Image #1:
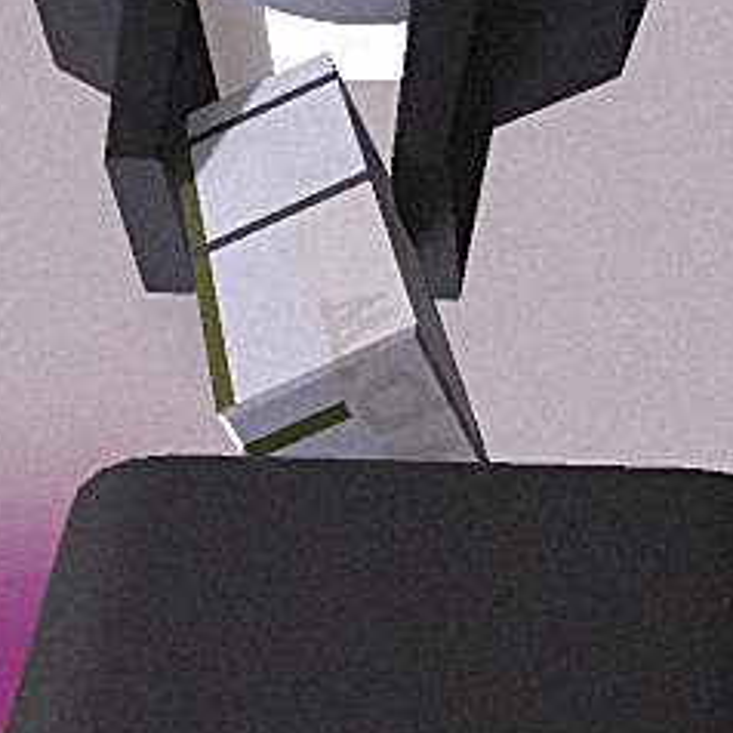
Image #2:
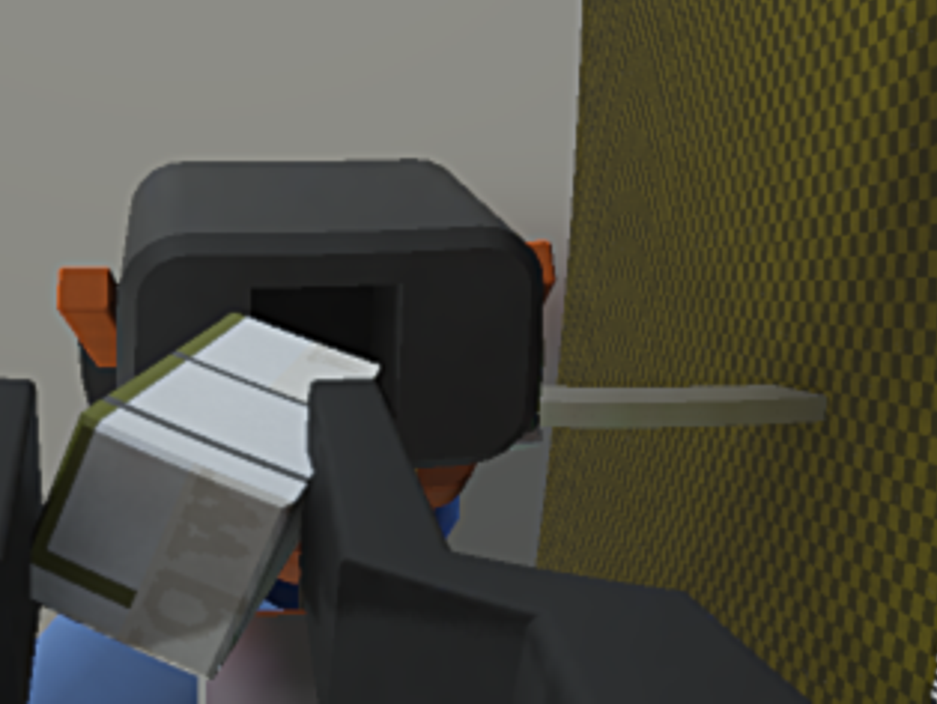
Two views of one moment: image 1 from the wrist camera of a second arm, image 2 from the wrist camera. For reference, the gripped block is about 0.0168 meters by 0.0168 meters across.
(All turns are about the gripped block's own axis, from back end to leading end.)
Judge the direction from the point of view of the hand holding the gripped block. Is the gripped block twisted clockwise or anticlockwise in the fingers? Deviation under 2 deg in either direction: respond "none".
clockwise
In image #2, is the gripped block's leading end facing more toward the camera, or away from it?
away
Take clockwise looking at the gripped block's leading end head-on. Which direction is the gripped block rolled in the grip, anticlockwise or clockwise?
anticlockwise
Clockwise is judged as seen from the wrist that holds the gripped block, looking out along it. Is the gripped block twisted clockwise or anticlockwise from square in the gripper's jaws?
clockwise
